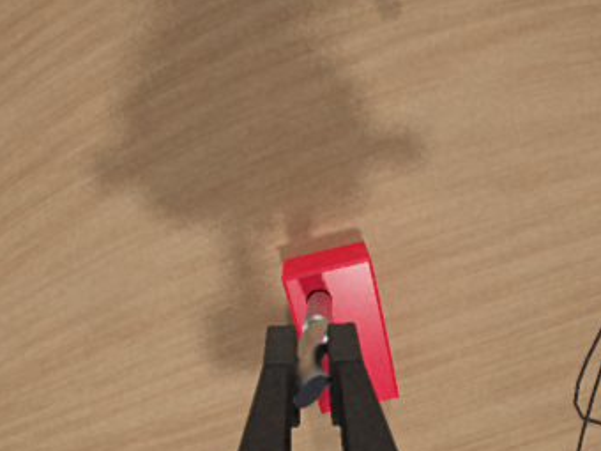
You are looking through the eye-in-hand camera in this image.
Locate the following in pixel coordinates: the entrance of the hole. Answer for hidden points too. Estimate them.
[319, 301]
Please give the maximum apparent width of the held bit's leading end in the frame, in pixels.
20
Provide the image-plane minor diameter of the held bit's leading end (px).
19
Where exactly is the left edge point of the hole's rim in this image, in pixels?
[306, 302]
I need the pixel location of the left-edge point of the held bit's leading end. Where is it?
[310, 304]
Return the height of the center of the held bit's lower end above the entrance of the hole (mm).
2.1
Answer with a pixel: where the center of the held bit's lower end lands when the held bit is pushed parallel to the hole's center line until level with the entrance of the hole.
[320, 301]
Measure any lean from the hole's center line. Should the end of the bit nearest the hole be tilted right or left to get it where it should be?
left
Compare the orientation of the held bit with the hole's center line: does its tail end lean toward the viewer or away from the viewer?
Toward
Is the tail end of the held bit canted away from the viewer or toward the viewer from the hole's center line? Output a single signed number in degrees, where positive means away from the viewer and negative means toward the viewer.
-9
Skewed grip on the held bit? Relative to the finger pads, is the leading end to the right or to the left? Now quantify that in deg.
3° right
